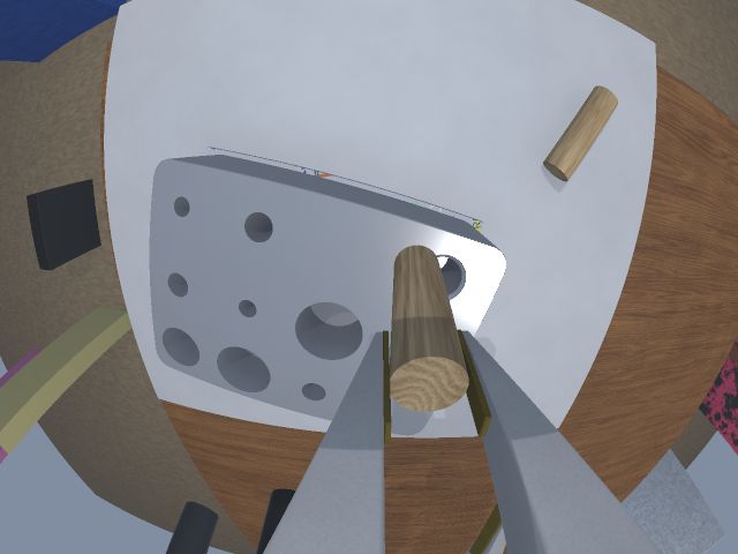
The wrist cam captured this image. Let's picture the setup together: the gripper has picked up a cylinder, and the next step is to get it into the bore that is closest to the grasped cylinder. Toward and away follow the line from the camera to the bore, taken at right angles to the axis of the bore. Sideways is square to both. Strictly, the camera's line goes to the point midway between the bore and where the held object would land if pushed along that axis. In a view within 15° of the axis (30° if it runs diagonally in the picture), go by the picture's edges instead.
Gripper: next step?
Swing the cylinder's tail end 4° to the right and 3° toward the viewer, pivoting on its tip. Move the cylinder 9.6 mm to the right and 12.0 mm away from the viewer. Then push it straight in.

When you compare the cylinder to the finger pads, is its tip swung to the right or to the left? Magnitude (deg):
3° right

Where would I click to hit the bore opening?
(441, 279)

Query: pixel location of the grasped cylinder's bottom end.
(416, 266)

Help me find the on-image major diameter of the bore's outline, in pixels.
44

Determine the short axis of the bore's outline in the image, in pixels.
40

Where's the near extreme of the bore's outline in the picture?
(434, 259)

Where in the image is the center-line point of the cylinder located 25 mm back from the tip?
(419, 290)

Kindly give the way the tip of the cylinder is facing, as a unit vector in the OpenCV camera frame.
[0.05, -0.44, 0.90]

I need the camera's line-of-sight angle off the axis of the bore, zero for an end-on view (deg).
25

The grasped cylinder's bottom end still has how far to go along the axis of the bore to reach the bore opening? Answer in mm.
1.1 mm

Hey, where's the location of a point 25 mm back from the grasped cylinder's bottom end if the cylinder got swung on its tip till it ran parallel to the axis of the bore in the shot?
(422, 286)

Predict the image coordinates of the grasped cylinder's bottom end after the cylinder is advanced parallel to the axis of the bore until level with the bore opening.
(416, 265)
